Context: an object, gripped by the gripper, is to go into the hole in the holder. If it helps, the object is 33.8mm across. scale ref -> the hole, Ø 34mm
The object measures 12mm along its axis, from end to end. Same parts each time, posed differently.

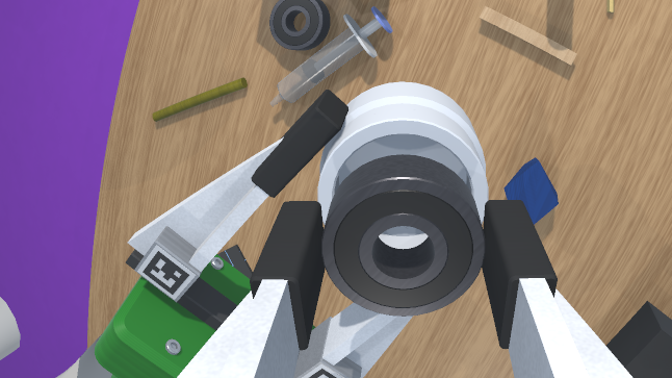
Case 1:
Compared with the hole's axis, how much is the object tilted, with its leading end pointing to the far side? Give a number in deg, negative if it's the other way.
0
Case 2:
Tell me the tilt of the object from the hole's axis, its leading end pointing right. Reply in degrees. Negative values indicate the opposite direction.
0
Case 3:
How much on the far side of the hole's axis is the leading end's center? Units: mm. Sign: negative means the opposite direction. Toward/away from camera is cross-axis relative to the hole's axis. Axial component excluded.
0.0
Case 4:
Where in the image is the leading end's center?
[403, 224]
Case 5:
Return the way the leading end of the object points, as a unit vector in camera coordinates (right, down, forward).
[0.01, -0.46, 0.89]

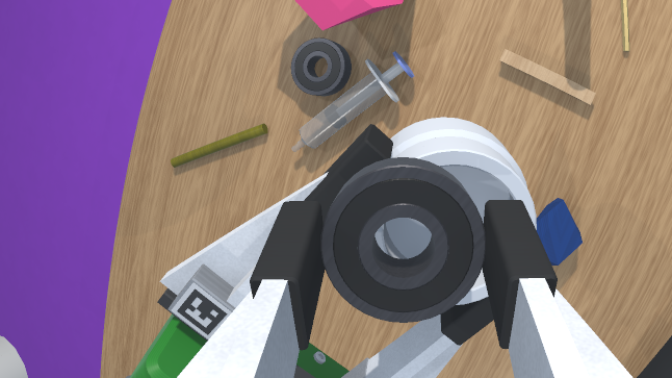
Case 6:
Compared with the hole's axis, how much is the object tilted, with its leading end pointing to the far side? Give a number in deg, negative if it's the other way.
8
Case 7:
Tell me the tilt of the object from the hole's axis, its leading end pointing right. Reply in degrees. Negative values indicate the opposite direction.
-1
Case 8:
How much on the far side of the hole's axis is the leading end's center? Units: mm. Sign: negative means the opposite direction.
-5.8
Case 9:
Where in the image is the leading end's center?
[403, 231]
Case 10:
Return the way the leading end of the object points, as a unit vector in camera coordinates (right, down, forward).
[0.01, -0.23, 0.97]

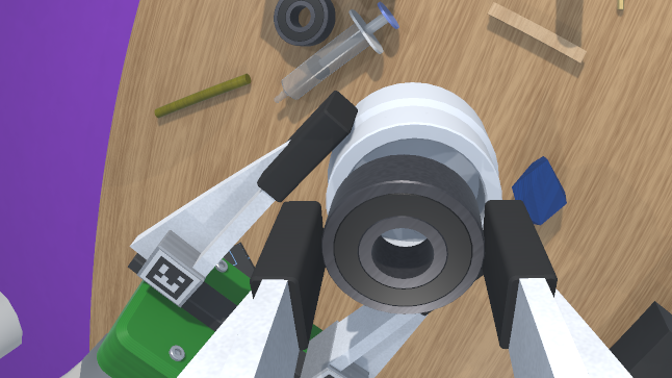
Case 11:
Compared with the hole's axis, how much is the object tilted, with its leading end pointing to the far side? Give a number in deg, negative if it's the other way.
-3
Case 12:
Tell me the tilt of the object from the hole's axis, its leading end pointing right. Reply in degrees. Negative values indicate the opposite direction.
2
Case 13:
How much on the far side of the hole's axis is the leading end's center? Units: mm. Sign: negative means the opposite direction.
-0.1
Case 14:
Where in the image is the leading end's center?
[404, 223]
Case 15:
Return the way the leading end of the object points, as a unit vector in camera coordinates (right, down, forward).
[0.05, -0.51, 0.86]

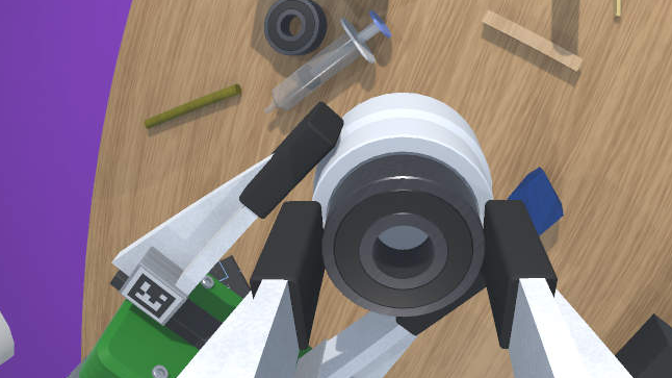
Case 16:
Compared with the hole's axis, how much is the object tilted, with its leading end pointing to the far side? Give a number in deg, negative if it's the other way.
0
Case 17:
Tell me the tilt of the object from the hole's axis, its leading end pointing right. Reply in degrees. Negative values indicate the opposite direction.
0
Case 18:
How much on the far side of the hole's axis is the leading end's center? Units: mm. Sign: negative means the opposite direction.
0.0
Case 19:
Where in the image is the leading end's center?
[403, 225]
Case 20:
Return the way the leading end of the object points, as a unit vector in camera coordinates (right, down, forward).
[0.01, -0.45, 0.89]

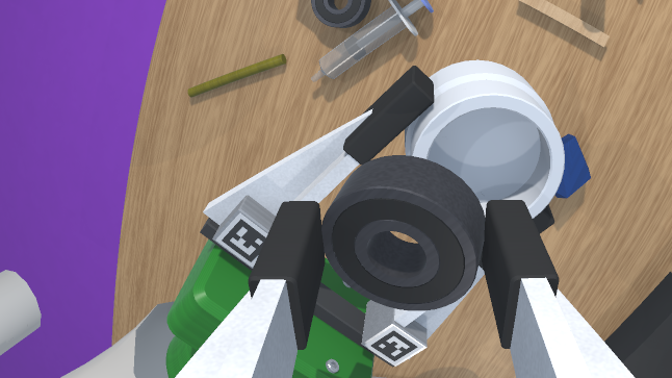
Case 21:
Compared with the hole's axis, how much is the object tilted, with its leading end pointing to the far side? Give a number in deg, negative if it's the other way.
-4
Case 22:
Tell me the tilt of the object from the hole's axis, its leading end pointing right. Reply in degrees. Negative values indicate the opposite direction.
17
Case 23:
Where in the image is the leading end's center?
[410, 220]
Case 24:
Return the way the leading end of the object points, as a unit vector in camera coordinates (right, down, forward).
[0.28, -0.59, 0.76]

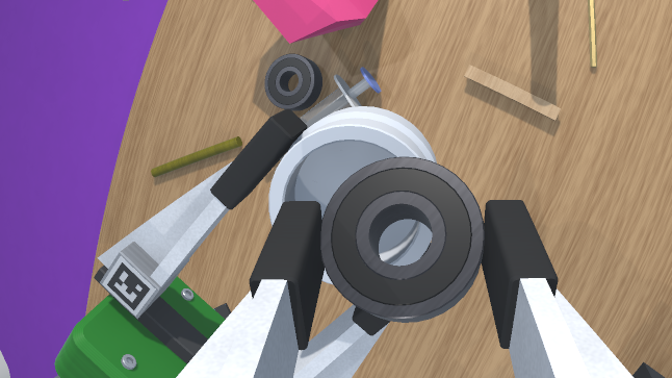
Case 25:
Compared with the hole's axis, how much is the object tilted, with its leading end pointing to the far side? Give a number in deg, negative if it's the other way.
31
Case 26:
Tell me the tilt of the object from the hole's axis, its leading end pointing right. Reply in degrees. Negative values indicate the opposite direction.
13
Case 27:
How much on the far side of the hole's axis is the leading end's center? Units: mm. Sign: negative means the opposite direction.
1.3
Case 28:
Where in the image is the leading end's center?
[406, 246]
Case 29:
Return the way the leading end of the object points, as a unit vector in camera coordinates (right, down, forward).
[0.13, 0.28, 0.95]

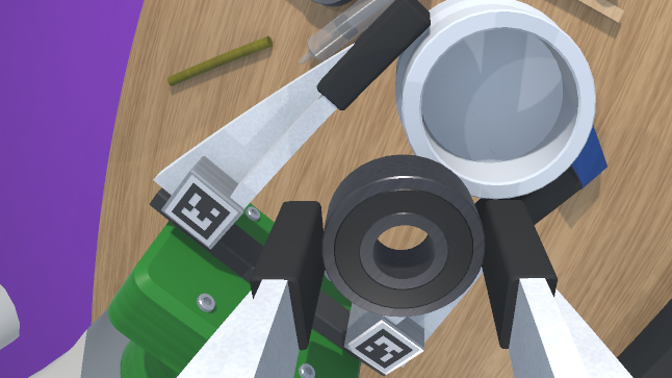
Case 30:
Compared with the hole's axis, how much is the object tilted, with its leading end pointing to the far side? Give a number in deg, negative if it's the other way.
0
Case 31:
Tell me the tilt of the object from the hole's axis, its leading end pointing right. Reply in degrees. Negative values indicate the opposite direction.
-3
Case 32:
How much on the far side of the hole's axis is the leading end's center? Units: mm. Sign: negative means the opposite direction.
20.4
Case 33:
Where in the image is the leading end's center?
[401, 225]
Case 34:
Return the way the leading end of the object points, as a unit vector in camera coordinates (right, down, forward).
[-0.03, -0.45, 0.89]

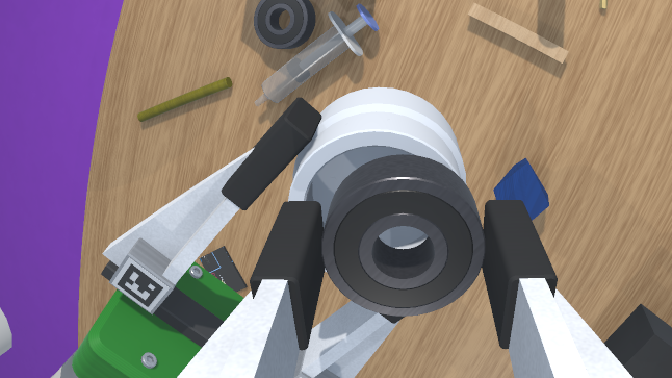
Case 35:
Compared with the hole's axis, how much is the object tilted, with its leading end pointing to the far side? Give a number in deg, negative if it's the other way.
1
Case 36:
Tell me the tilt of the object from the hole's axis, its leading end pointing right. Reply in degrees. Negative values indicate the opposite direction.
0
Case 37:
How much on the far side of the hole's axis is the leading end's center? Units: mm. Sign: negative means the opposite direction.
-0.5
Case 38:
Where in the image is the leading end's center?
[403, 224]
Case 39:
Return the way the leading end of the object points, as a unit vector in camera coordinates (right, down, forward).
[0.01, -0.46, 0.89]
